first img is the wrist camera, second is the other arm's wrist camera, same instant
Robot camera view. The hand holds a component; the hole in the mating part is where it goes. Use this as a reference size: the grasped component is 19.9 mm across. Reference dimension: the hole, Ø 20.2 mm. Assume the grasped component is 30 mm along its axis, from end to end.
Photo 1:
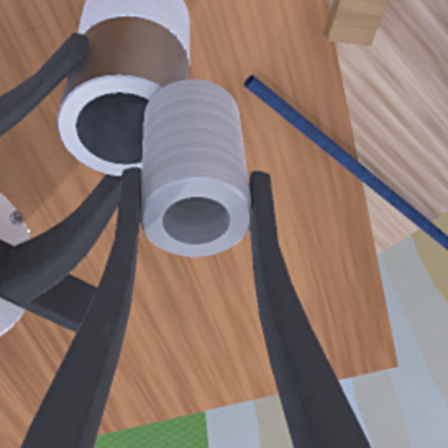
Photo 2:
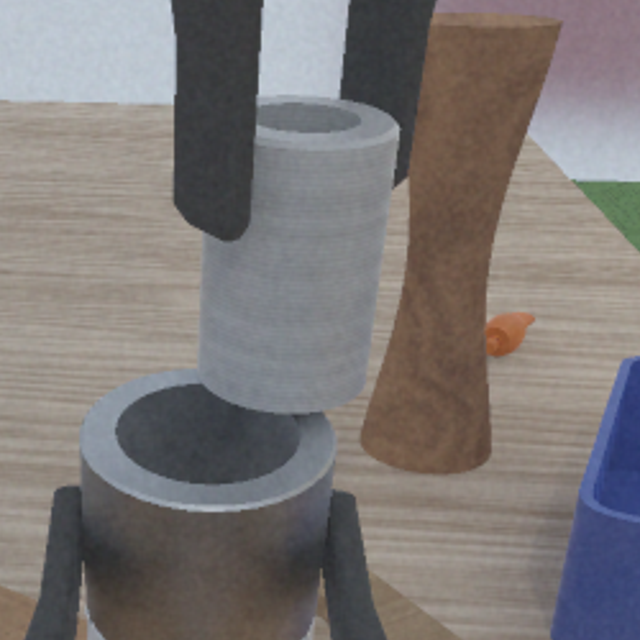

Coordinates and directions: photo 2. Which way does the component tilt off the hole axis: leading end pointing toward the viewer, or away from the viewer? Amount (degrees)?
2 degrees toward
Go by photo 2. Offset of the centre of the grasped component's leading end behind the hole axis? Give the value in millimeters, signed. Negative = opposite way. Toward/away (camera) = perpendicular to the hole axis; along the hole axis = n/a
12.9
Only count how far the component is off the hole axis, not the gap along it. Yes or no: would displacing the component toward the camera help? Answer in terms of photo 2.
Yes
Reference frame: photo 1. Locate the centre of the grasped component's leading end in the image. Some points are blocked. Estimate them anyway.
(191,119)
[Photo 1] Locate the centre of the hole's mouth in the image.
(122,130)
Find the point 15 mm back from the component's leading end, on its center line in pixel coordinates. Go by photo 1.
(193,166)
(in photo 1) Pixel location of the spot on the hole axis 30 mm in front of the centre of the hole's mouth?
(109,236)
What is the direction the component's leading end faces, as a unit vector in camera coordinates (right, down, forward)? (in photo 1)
[0.00, -0.65, 0.76]
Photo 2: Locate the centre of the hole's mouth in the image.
(207,430)
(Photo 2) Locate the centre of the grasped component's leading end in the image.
(281,371)
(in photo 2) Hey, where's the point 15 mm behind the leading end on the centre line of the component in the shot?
(291,251)
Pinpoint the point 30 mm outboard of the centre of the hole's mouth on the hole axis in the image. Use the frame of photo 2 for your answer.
(219,160)
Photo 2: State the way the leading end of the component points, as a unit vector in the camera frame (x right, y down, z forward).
[-0.02, 0.84, 0.54]
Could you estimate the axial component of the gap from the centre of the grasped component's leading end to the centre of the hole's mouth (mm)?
0.5
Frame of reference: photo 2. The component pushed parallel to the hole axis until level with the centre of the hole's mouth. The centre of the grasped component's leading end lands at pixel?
(280,375)
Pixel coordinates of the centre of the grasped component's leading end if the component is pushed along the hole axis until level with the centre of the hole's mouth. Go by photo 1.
(191,117)
